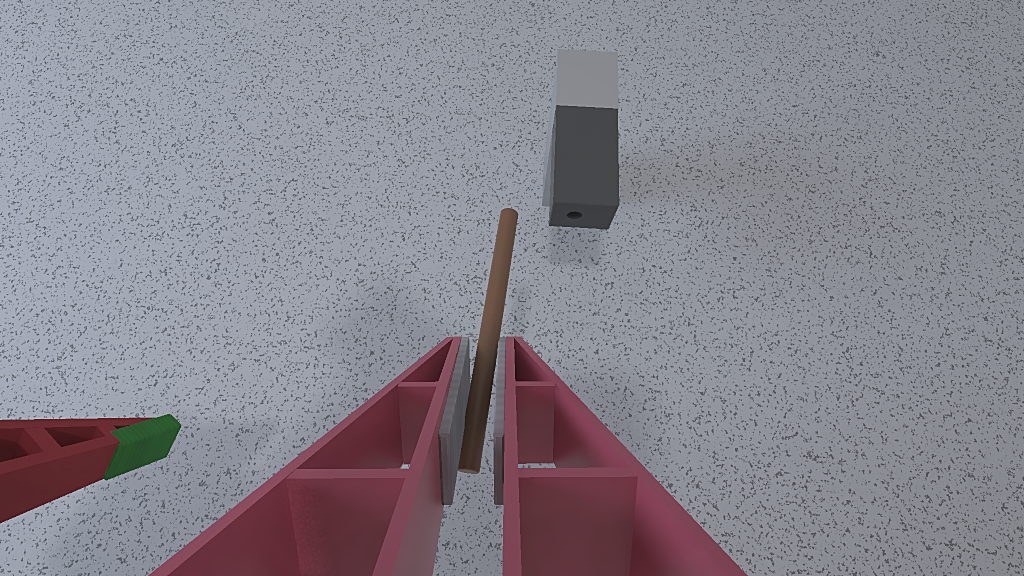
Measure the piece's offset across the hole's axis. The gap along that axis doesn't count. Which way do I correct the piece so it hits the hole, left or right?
right
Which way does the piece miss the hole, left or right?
left
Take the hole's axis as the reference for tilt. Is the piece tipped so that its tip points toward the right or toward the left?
Its tip points toward the right.
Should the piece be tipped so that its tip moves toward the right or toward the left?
Its tip should move toward the left.
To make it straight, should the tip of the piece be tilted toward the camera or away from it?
The tip should be tilted 11° toward the camera.
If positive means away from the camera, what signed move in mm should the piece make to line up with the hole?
+30.5 mm
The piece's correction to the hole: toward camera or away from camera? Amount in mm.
Away from camera, 30.5 mm.
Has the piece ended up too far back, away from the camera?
No
